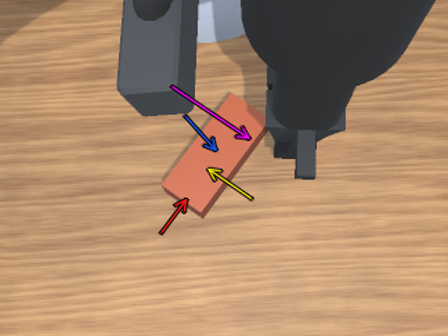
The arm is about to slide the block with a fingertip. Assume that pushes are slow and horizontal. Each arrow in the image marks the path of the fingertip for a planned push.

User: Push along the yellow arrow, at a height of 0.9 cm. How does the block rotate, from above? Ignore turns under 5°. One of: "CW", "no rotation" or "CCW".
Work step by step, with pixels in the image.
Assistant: The push goes from [251, 198] to [208, 169].
In the image, it goes mostly left.
The center of mass is at [217, 156].
The push's line passes below the center of mass.
Pushing left, below the center of mass, turns it clockwise.
Answer: CW
